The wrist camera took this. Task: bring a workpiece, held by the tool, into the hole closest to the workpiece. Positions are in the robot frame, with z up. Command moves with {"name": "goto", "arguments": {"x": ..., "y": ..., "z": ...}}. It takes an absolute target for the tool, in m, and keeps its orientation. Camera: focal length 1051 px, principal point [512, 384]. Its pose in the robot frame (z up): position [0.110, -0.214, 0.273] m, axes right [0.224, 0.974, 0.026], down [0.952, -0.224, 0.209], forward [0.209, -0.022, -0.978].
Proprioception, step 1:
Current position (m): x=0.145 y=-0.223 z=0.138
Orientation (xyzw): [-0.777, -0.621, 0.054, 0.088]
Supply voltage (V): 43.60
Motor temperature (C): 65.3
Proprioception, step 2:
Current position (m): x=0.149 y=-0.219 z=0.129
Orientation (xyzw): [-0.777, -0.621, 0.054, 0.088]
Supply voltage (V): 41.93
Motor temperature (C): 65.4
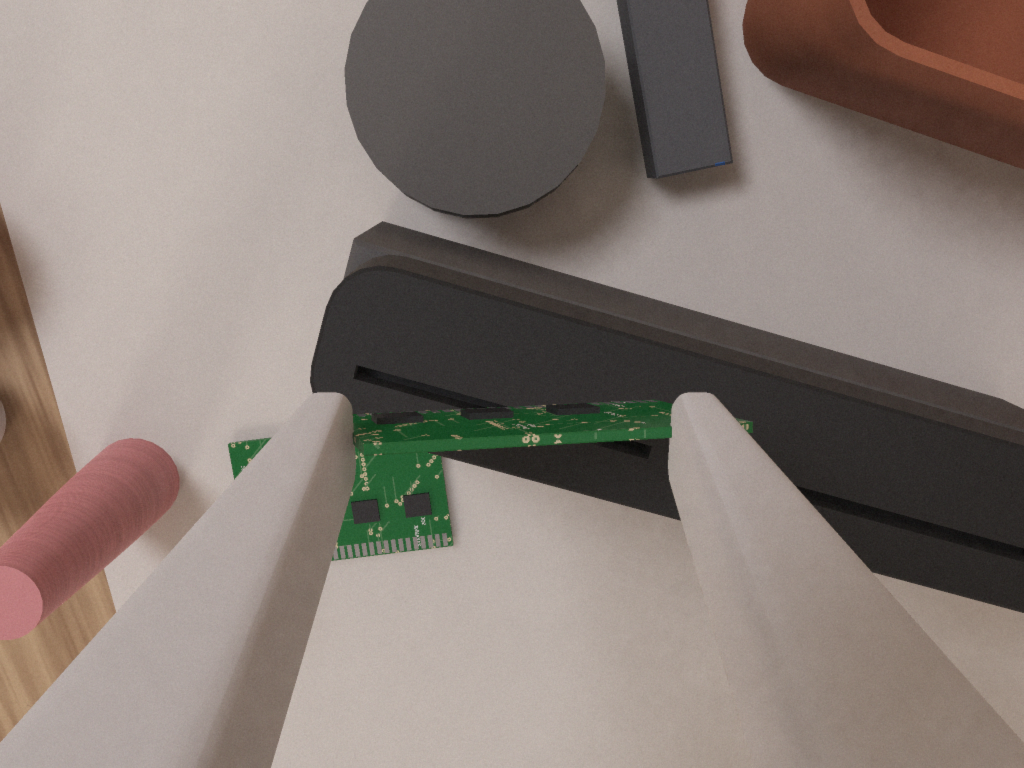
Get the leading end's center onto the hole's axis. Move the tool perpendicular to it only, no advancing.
{"name": "goto", "arguments": {"x": 0.153, "y": -0.219, "z": 0.129}}

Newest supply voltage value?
41.93 V

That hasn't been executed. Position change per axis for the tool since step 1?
x=0.004 y=0.004 z=-0.009
